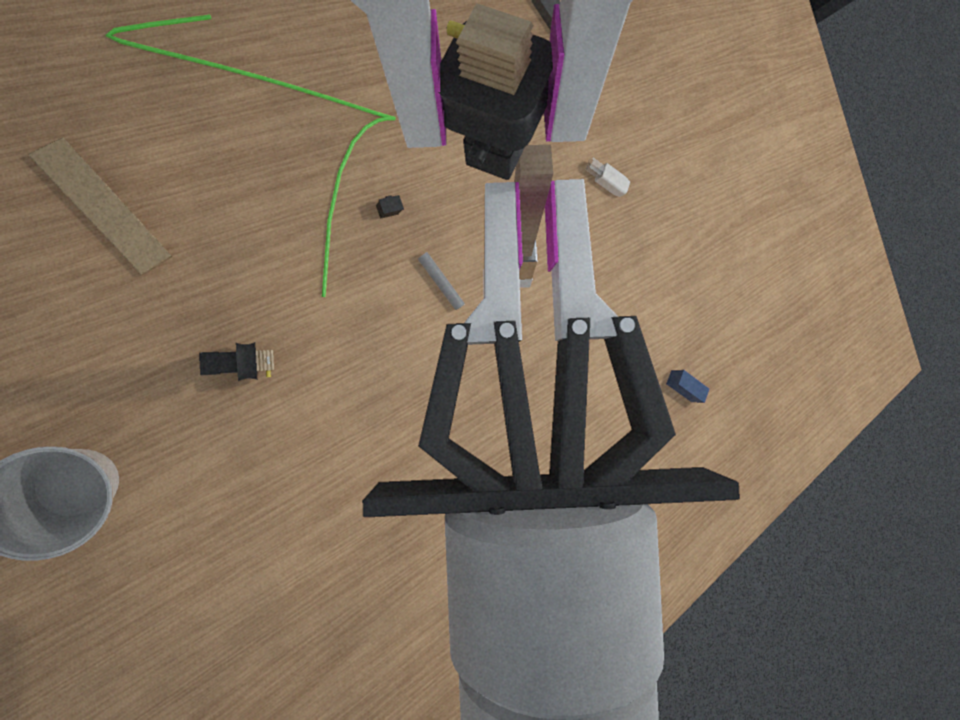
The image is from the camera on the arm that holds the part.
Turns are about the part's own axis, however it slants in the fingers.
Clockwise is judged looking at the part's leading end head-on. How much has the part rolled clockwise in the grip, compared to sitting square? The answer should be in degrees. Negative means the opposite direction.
-26

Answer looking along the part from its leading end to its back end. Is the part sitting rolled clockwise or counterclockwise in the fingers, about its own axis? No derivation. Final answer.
counterclockwise

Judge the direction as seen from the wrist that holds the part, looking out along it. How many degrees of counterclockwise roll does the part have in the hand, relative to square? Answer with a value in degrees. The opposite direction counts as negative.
-26
